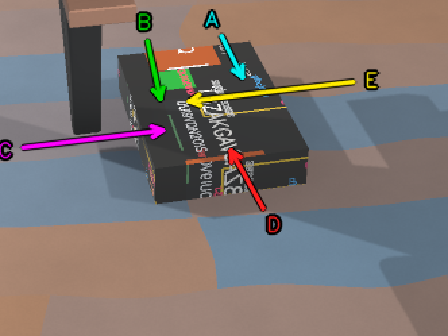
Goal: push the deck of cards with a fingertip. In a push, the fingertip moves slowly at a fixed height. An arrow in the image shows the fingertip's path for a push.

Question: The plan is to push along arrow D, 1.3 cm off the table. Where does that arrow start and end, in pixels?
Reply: From [263, 208] to [231, 150]

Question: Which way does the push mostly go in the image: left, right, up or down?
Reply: up

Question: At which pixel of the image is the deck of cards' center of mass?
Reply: [206, 116]

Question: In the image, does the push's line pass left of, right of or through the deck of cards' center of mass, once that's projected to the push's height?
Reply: Through it

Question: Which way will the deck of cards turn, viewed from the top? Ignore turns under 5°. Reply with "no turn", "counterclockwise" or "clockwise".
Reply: no turn
